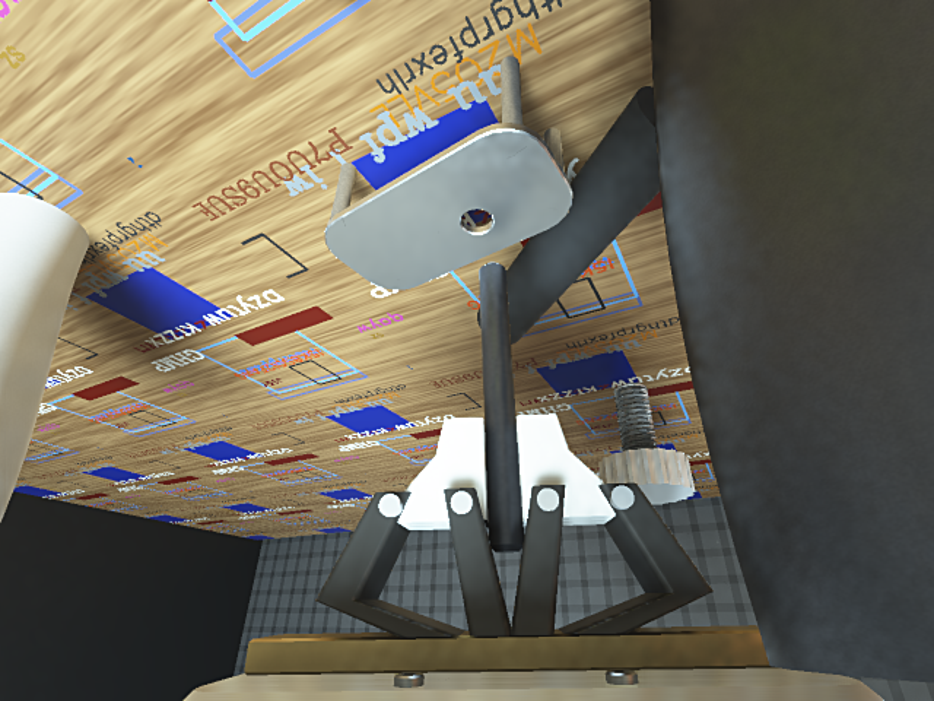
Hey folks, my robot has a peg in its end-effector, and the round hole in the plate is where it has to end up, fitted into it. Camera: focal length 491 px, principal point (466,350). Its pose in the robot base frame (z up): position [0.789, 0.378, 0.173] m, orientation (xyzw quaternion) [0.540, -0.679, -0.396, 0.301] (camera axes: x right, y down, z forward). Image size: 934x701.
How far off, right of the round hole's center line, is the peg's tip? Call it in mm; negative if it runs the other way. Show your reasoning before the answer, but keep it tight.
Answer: Tip at (492,267), round hole at (477,222)
Gap along the axis ≈ 9.2 mm
Pushed straight in, it lands at (491,243)
Its miss has a component of 15.0 px right
Scale that way ≈ 3.46 px/mm
Offset = 15.0 / 3.46 = 4.3 mm
Final answer: 4.3
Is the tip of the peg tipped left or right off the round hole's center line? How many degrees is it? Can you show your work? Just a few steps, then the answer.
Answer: Tip at (492,267)
50 mm back along its center line: (501,437)
If it were straight, that would be at (493,433)
The difference has a component of 8.0 px right
At about 4.2 px/mm, that's 8.0 / 4.2 = 1.9 mm
Its rear end leans asin(1.9 / 50) = 2° that way, so its tip points left
Final answer: 2° left
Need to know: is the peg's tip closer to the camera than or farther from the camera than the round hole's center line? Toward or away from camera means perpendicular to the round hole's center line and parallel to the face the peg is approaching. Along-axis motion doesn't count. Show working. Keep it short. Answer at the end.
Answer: Tip at (492,267), round hole at (477,222)
Gap along the axis ≈ 9.2 mm
Pushed straight in, it lands at (491,243)
Its miss has a component of 21.6 px farther from the camera
Scale that way ≈ 2.46 px/mm
Offset = 21.6 / 2.46 = 8.8 mm
Final answer: farther
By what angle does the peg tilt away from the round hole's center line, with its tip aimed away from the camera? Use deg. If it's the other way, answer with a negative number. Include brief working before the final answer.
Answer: Tip at (492,267)
50 mm back along its center line: (501,437)
If it were straight, that would be at (493,433)
The difference has a component of 5.0 px farther from the camera
At about 1.5 px/mm, that's 5.0 / 1.5 = 3.3 mm
Its rear end leans asin(3.3 / 50) = 4° that way, so its tip points closer to the camera
Final answer: -4
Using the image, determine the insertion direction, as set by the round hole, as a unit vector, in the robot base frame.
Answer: [0.00, 0.00, -1.00]
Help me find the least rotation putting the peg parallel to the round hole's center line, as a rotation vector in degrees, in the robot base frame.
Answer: [-1, 4, 0]
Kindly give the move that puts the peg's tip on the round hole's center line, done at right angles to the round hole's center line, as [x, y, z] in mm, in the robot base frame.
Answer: [9.5, 2.4, 0.0]
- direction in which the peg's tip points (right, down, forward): [-0.02, -0.89, 0.45]
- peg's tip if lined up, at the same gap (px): (476,246)
